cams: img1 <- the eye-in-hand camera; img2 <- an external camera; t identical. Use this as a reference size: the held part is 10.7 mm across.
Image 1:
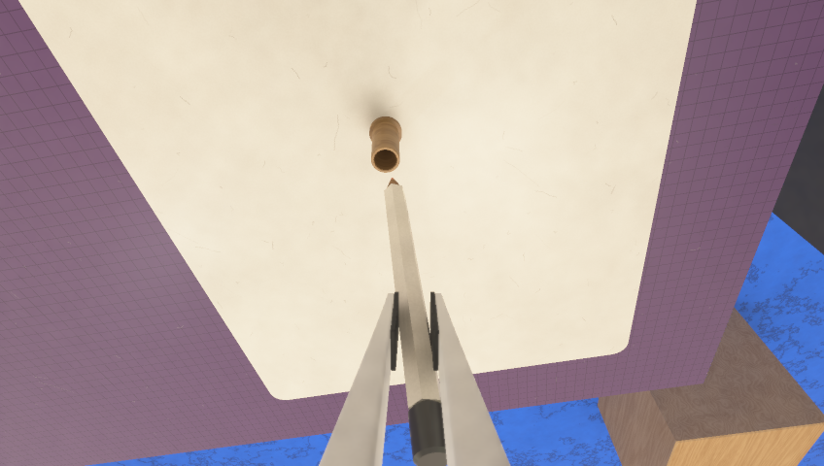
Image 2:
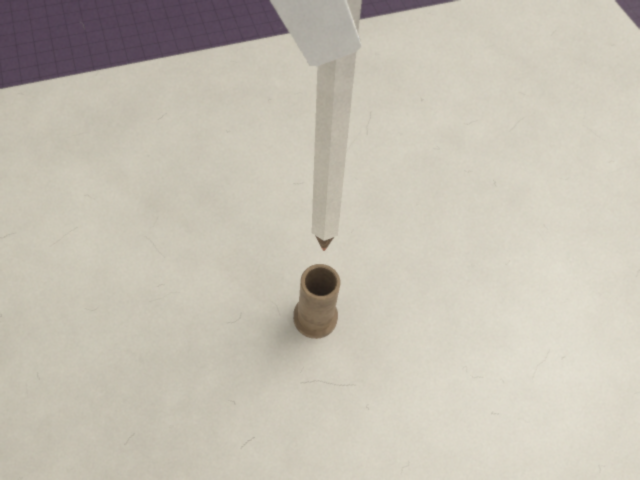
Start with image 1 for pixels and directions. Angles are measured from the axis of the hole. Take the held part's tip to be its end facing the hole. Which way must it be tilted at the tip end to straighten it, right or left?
right

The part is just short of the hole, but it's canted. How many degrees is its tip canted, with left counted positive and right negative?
+4°

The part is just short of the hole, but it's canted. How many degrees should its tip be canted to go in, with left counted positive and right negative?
-4°

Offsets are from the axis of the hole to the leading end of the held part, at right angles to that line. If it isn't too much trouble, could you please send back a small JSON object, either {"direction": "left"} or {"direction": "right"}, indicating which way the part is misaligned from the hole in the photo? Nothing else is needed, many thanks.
{"direction": "right"}

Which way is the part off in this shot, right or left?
It's off to the right.
